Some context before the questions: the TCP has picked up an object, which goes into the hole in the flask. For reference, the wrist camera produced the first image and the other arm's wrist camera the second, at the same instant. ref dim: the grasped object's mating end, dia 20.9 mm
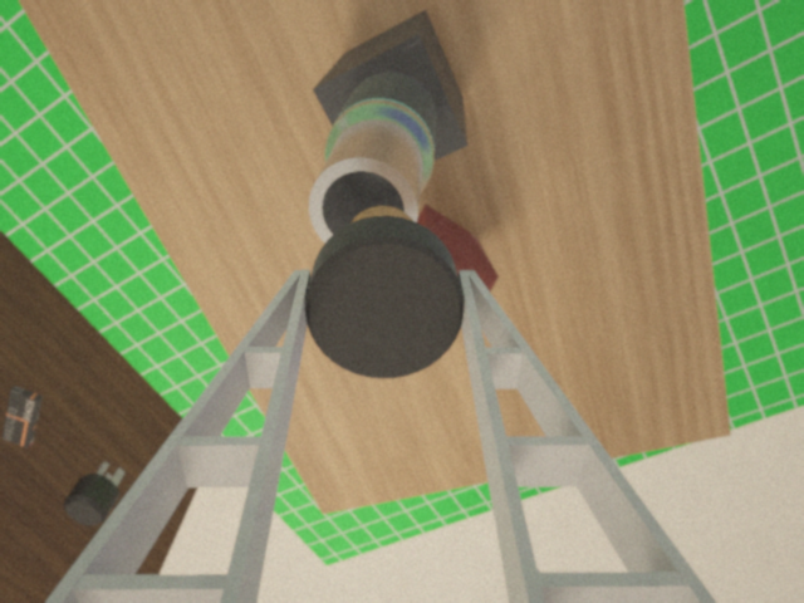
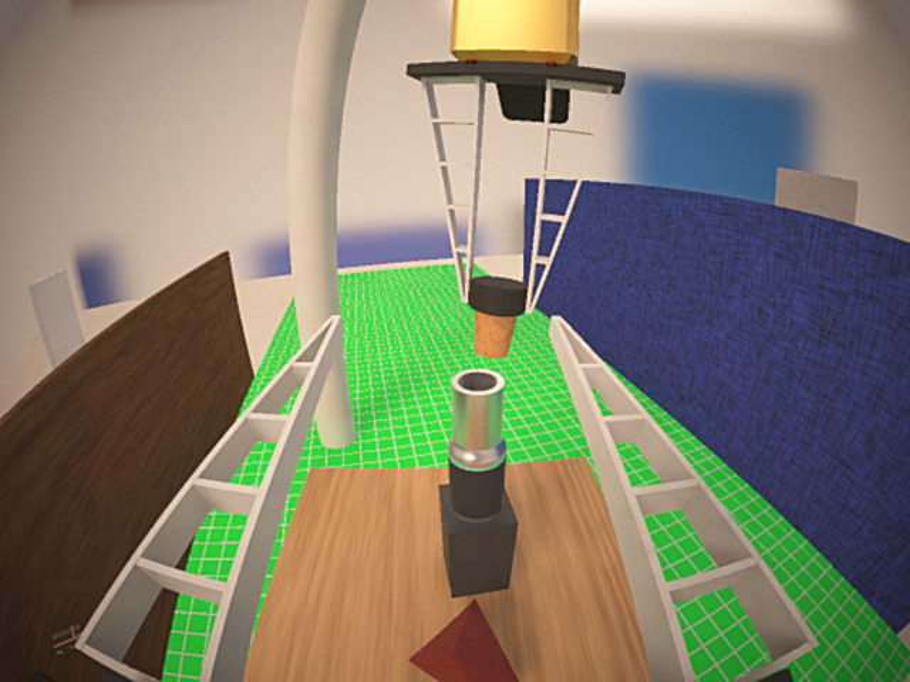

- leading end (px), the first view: (383, 242)
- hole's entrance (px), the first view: (363, 211)
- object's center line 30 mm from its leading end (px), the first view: (384, 298)
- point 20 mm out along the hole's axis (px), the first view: (353, 244)
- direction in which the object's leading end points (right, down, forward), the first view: [-0.03, -0.45, 0.89]
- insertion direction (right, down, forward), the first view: [0.07, -0.52, 0.85]
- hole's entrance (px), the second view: (477, 381)
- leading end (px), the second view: (490, 351)
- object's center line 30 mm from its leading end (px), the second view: (498, 295)
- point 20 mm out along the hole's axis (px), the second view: (478, 347)
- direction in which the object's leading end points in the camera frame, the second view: [-0.10, 0.93, 0.36]
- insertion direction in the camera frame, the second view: [0.02, 0.92, 0.40]
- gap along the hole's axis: 18.7 mm
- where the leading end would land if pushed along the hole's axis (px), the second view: (490, 382)
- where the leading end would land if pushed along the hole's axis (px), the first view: (389, 212)
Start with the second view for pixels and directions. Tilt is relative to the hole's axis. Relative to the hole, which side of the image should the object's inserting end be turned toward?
Right
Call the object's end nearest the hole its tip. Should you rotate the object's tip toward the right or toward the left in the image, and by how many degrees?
Toward the right, 7°
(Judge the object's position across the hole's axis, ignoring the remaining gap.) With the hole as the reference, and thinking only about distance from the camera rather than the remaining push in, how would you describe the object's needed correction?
Further from the camera
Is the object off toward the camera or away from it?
toward
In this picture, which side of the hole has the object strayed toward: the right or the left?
It has strayed toward the right.
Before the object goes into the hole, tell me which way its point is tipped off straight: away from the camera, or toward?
Toward
